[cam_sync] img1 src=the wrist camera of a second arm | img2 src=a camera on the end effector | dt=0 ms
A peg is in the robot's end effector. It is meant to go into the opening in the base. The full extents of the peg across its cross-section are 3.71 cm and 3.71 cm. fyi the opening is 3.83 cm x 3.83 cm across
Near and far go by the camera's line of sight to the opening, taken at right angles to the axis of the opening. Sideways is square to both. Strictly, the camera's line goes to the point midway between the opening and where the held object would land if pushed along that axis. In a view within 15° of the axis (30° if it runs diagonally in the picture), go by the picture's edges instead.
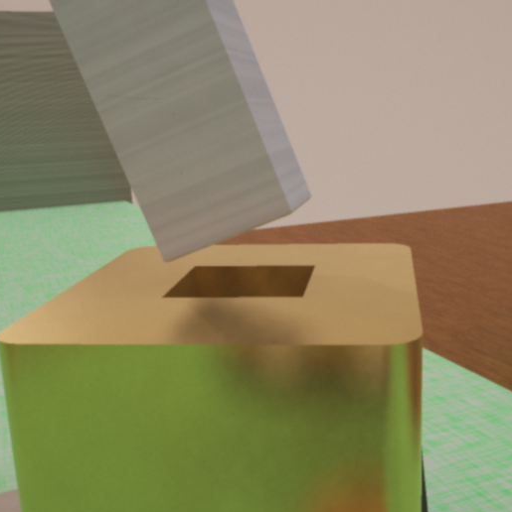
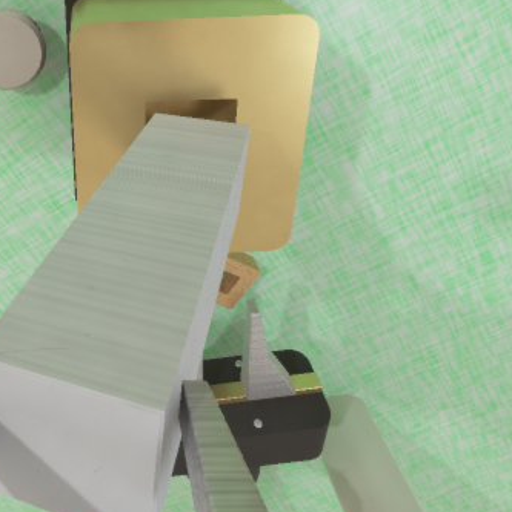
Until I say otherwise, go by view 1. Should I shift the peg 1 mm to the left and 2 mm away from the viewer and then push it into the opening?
No. Swing the peg's tail end 20° to the right and 7° toward the viewer, pivoting on its tip. Roll it 2° anticlockwise, as seen from its tail end. Then make that move, and slide it straight in.

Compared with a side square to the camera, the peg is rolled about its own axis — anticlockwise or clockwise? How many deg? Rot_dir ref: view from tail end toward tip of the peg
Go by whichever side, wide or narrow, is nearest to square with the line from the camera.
clockwise, 15°
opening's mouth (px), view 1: (244, 280)
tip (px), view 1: (243, 228)
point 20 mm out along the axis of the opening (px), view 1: (240, 211)
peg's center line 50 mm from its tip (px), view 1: (172, 59)
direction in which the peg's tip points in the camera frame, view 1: [0.37, 0.91, 0.16]
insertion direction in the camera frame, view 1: [0.03, 0.97, 0.26]
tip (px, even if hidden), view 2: (197, 161)
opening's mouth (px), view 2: (189, 142)
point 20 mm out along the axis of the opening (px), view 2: (198, 163)
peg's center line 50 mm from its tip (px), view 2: (170, 220)
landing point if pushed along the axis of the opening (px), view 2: (191, 145)
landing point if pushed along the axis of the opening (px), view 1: (245, 281)
